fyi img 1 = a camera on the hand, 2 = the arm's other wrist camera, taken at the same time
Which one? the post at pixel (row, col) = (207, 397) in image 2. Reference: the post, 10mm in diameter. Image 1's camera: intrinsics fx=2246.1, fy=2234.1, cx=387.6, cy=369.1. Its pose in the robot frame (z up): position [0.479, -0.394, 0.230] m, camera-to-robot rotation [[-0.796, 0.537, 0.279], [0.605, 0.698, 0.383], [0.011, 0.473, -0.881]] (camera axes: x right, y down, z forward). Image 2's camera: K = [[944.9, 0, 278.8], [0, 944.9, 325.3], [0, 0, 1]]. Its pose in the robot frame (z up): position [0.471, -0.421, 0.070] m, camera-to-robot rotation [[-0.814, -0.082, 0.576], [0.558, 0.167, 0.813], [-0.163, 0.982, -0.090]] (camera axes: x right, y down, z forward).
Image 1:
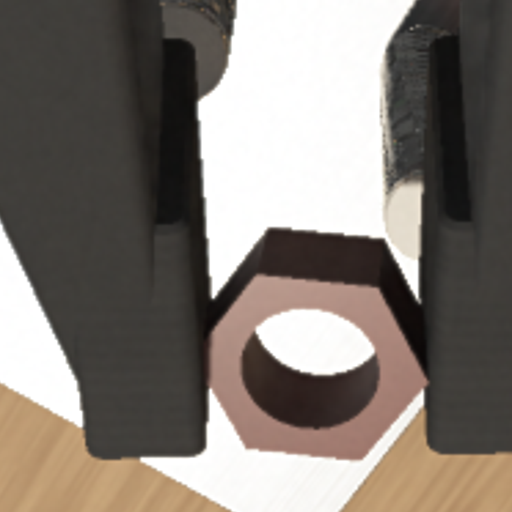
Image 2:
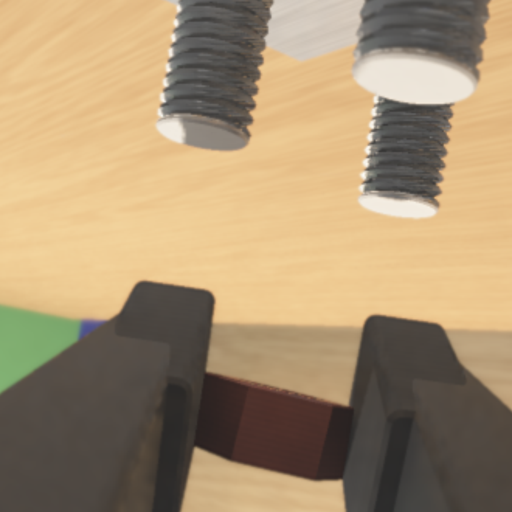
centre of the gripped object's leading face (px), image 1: (320, 316)
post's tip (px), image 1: (436, 218)
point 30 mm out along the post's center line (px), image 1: (447, 375)
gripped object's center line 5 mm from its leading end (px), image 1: (314, 347)
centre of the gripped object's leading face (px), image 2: (282, 389)
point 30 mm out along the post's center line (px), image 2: (358, 457)
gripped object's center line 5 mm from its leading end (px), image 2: (272, 432)
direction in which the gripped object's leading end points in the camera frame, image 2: [0.24, -0.97, 0.04]
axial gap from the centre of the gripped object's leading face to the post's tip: 24 mm
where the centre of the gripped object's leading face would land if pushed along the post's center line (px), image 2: (315, 189)
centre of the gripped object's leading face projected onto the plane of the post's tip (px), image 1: (324, 198)

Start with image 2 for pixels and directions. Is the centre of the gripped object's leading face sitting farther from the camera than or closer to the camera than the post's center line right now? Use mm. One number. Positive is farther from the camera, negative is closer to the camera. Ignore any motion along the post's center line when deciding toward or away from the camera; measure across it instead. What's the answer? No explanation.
-3

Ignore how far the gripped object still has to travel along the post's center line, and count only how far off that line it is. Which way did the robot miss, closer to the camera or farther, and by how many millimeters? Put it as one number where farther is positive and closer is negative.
-3 mm

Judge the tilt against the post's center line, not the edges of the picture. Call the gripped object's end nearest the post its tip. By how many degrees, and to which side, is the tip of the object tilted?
5° to the right

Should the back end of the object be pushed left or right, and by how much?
Right, 5°

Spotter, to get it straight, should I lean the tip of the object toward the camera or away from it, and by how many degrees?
Away from the camera, 2°

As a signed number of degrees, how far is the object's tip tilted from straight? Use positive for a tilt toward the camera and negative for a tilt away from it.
+2°
